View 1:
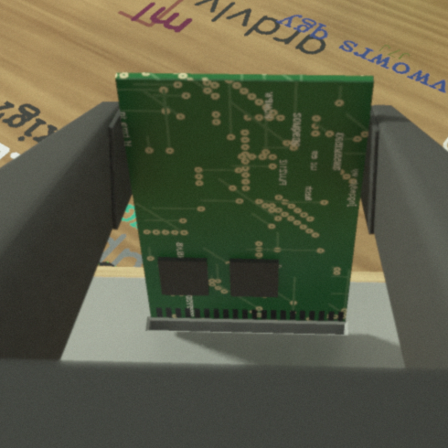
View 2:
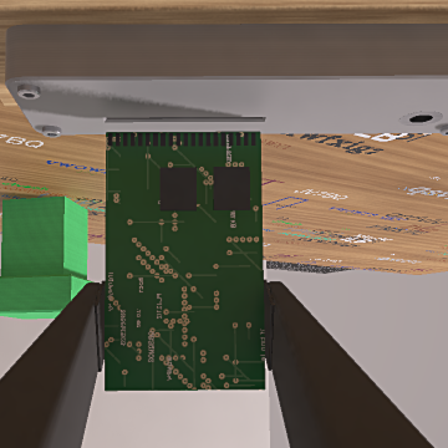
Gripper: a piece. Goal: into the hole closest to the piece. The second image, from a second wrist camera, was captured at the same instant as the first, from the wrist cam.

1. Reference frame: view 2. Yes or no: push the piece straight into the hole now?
Yes. It's lined up and straight, so push it straight in.
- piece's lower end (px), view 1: (247, 316)
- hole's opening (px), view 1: (246, 325)
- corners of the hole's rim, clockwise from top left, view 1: (149, 318), (344, 322), (345, 333), (148, 328)
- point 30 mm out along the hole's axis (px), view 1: (245, 238)
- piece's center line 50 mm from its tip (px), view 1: (245, 154)
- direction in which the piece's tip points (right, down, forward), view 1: [0.02, 0.69, 0.73]
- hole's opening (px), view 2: (184, 119)
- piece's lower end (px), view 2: (183, 132)
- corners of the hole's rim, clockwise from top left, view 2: (105, 118), (263, 117), (262, 120), (106, 121)
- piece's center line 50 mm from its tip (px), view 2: (184, 319)
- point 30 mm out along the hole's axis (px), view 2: (185, 230)
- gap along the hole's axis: 3.6 mm
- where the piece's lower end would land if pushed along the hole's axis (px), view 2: (183, 119)
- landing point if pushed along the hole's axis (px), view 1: (248, 326)
